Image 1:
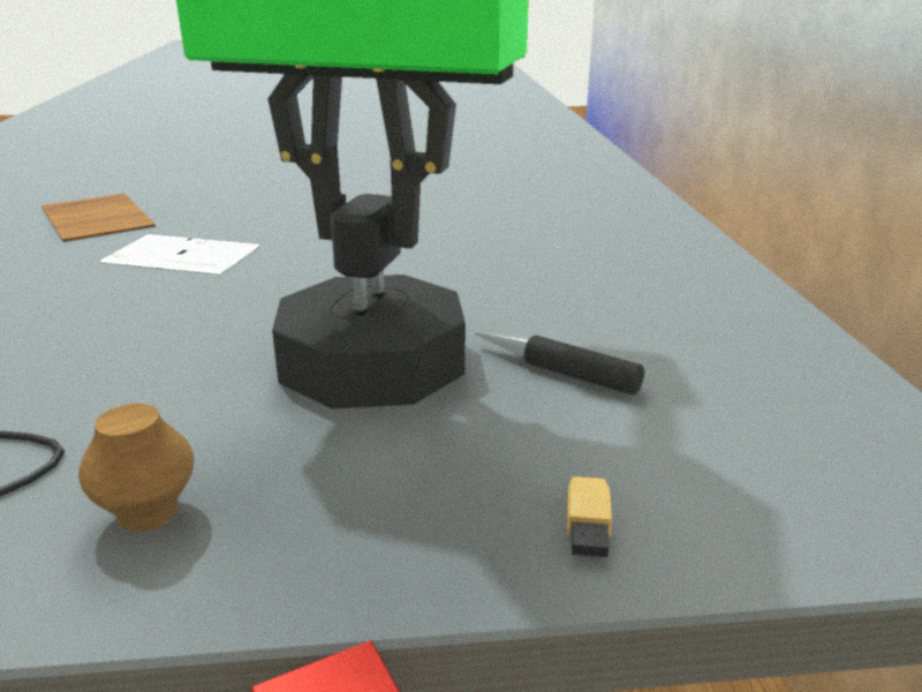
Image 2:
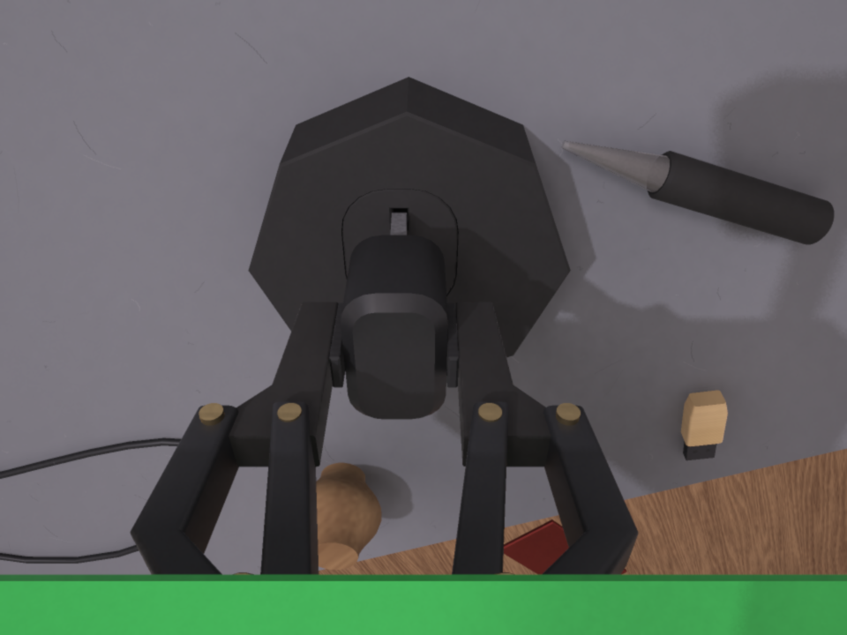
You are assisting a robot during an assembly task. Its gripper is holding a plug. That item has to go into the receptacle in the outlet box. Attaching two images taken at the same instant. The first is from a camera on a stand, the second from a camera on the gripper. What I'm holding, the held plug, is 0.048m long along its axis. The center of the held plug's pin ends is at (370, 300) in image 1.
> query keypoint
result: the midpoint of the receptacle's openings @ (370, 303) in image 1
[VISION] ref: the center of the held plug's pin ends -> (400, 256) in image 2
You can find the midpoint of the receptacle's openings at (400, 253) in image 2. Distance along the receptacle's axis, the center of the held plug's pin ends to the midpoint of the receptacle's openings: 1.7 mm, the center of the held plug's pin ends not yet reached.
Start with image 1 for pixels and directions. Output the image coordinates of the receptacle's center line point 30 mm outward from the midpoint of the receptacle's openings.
(366, 244)
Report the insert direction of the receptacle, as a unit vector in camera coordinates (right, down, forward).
[0.00, 0.89, 0.45]
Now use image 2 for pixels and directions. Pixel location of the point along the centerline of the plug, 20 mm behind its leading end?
(398, 297)
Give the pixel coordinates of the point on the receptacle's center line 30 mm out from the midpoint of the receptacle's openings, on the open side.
(397, 318)
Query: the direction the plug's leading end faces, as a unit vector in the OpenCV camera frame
[0.00, -0.62, 0.79]
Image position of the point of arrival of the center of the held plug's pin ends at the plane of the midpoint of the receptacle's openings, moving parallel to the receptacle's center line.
(400, 253)
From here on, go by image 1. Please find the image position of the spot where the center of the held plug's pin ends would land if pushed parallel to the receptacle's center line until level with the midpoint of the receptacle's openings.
(370, 303)
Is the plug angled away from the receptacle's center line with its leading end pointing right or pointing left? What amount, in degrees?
0°
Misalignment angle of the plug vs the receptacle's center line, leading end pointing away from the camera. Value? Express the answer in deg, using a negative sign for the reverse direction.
0
